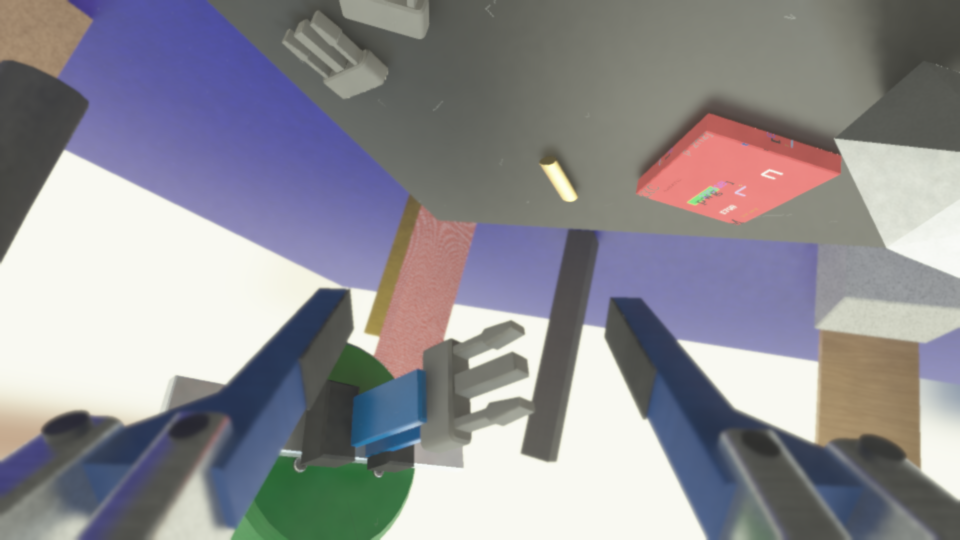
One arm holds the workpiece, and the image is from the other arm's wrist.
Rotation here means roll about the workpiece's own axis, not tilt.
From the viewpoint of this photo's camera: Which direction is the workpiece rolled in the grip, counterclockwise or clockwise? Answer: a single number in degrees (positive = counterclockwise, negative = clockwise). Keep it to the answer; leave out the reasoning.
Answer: -4
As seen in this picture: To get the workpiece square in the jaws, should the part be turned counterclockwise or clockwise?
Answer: counterclockwise
